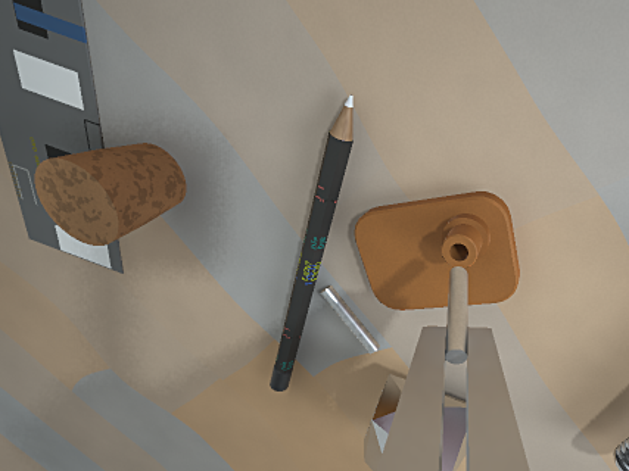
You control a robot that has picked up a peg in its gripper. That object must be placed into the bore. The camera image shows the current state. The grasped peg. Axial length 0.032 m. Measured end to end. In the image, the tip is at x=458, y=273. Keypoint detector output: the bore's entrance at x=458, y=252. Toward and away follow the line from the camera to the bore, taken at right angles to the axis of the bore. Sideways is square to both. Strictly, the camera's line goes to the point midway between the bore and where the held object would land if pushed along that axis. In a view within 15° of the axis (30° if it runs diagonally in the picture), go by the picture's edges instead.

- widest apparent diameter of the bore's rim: 19 px
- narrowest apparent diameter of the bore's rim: 17 px
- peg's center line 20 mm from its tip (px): x=457, y=322
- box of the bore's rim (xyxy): [449, 243, 468, 261]
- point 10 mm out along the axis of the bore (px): x=451, y=266
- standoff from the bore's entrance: 9.0 mm
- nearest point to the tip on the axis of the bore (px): x=452, y=265
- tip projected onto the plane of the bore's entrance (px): x=464, y=260
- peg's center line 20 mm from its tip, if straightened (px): x=441, y=309
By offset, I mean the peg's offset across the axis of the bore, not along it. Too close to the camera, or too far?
Too far.
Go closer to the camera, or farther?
Closer.
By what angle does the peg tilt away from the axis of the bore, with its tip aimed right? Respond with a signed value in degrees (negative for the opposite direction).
-14
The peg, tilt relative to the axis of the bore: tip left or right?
left
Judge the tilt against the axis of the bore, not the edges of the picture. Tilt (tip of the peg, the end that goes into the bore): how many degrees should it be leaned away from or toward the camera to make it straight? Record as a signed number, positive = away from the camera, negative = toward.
5°
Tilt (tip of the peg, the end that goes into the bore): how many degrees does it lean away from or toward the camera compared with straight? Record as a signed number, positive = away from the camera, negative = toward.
-5°
